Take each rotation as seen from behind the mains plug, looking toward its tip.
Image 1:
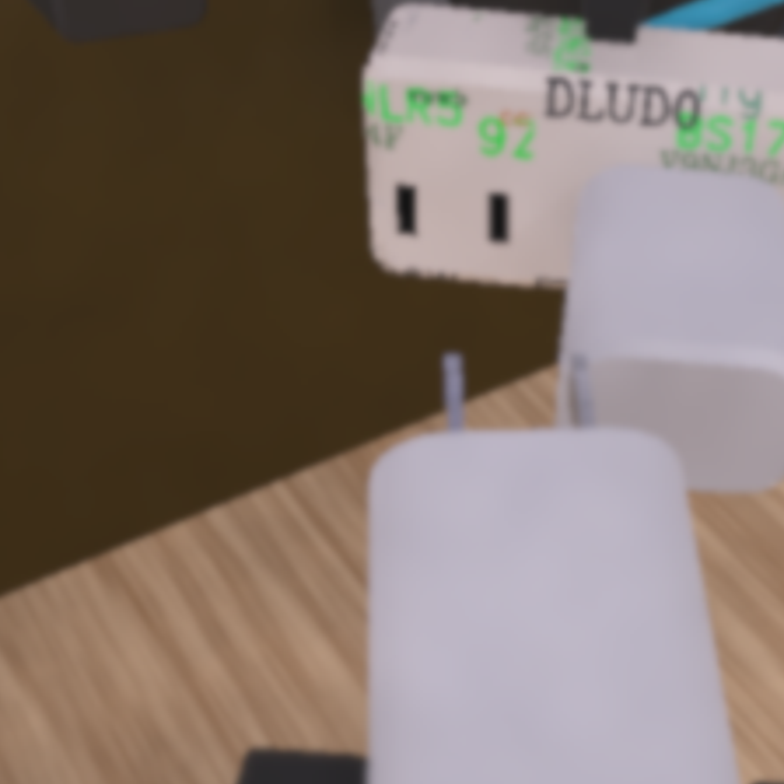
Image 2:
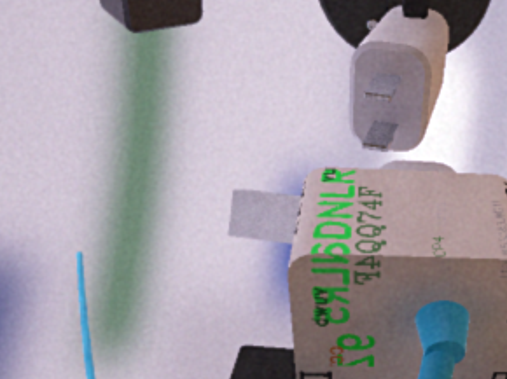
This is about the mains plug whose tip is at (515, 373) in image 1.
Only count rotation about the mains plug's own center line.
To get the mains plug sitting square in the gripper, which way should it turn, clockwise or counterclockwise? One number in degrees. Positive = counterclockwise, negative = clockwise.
1
